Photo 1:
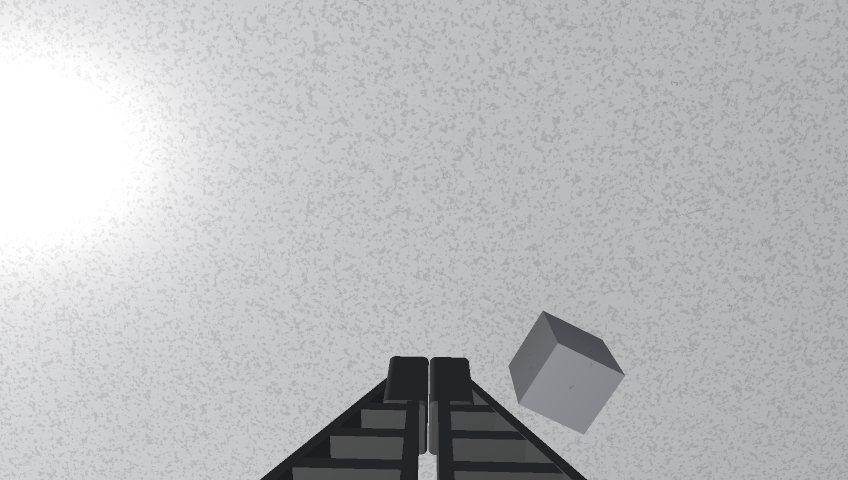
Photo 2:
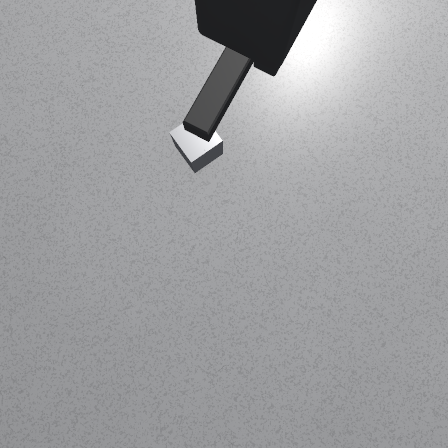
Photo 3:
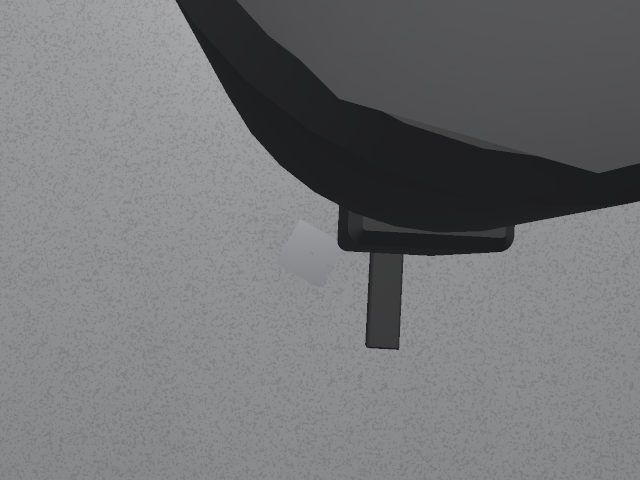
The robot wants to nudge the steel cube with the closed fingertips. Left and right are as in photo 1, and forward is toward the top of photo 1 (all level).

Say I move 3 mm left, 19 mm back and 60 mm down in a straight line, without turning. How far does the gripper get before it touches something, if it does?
About 56 mm
